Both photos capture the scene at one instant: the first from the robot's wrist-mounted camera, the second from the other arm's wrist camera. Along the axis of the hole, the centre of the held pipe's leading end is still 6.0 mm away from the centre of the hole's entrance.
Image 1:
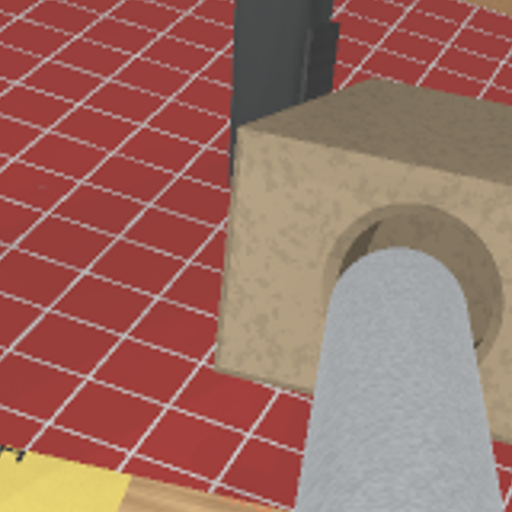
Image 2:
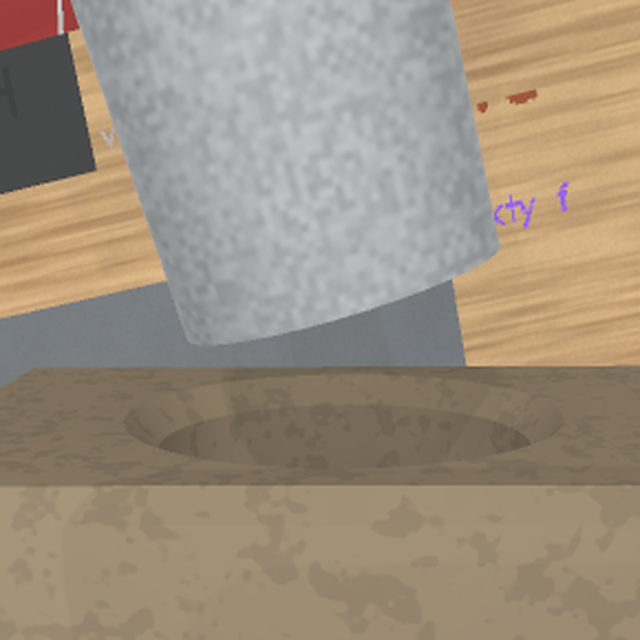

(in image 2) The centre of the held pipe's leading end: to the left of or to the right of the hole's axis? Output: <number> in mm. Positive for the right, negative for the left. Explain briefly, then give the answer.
Tip at (341, 290), hole at (344, 412)
Gap along the axis ≈ 6.0 mm
Pushed straight in, it lands at (342, 409)
Its miss has a component of 1.8 px to the left
Scale that way ≈ 18.99 px/mm
Offset = 1.8 / 18.99 = 0.1 mm
Answer: -0.1
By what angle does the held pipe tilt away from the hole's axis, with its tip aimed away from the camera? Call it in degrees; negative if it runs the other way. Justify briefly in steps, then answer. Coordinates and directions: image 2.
If it were straight, the held pipe would be seen about 84° from end-on
It's seen about 82° from end-on
Its rear end leans 84 - 82 = 2° nearer to the camera, so its tip points further from the camera
Answer: 2
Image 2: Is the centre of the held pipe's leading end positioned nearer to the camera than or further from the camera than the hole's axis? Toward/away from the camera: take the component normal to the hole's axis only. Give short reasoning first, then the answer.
Image 2: tip at (341, 290), hole at (344, 412)
Image 1: tip at (397, 318), hole at (411, 299)
Let g be the gap along the axis, d the offset away from image 2's camera, and s the offset to the right in image 2
s ≈ -0.1 mm
In image 2 it looks 6.0 mm out along the axis: 0.98 g + 0.21 d = 6.0
In image 1 it looks 2.6 mm out along the axis: 0.34 g + 0.72 d + 0.6 s = 2.6
Solving: g = 5.9 mm, d = 0.9 mm
Answer: further
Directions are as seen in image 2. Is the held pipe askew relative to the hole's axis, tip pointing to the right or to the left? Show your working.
Tip at (341, 290)
10 mm back along its center line: (281, 72)
If it were straight, that would be at (338, 63)
The difference has a component of 56.9 px to the left
At about 21.54 px/mm, that's 56.9 / 21.54 = 2.6 mm
Its rear end leans asin(2.6 / 10) = 15° that way, so its tip points to the right
Answer: right
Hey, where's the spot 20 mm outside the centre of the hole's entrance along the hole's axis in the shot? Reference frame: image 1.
(363, 341)
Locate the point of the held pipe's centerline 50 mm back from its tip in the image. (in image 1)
(398, 458)
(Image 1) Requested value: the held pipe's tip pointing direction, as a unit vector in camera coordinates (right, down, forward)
[0.01, -0.43, 0.90]
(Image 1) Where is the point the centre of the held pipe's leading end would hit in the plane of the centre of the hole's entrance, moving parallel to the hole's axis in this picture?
(410, 306)
